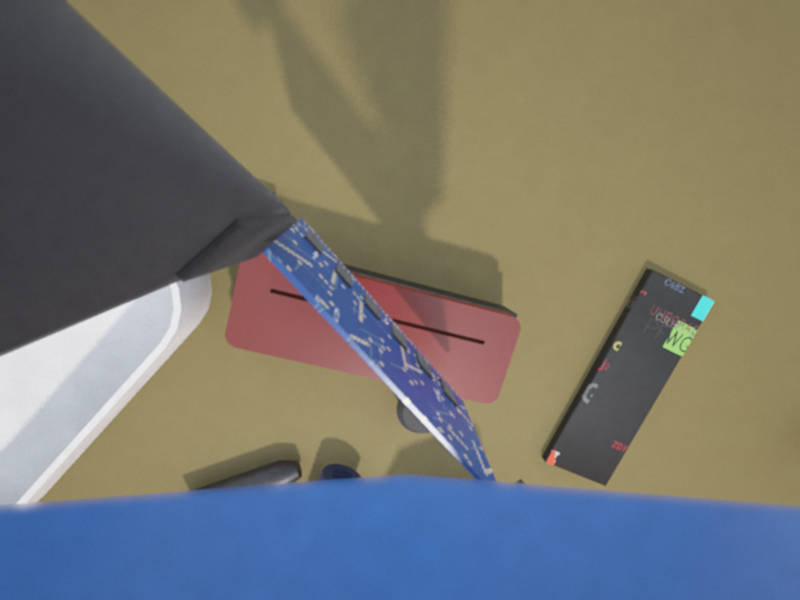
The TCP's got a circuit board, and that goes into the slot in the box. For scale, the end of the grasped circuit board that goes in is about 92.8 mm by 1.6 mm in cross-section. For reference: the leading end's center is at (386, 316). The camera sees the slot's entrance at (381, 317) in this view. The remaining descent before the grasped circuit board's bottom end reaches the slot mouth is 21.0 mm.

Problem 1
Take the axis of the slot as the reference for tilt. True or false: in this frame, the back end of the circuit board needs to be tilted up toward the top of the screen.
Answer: True

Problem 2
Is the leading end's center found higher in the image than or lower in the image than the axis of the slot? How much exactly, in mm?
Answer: higher, 5.4 mm

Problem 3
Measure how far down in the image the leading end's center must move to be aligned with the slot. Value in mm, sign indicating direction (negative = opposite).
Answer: 5.4

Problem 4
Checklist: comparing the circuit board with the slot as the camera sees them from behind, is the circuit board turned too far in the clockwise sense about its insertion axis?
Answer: Yes

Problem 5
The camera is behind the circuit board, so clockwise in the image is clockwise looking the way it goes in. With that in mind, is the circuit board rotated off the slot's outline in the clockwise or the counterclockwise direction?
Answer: It's rotated off in the clockwise direction.

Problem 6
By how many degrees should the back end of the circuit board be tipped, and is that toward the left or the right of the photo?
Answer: 2°, toward the right.

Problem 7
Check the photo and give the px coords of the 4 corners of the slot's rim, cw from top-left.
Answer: (275, 289), (480, 339), (479, 343), (274, 293)

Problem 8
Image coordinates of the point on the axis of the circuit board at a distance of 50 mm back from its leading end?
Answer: (396, 379)

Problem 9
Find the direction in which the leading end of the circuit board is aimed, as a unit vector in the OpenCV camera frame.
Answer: [-0.07, -0.30, 0.95]

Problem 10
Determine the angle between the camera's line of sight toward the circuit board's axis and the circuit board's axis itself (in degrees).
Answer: 19°

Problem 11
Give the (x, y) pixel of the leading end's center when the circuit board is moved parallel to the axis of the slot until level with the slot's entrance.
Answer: (382, 305)

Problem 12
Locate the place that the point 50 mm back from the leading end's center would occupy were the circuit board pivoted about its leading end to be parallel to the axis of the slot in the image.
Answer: (401, 360)

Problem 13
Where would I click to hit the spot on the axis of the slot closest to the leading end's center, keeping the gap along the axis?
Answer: (384, 330)
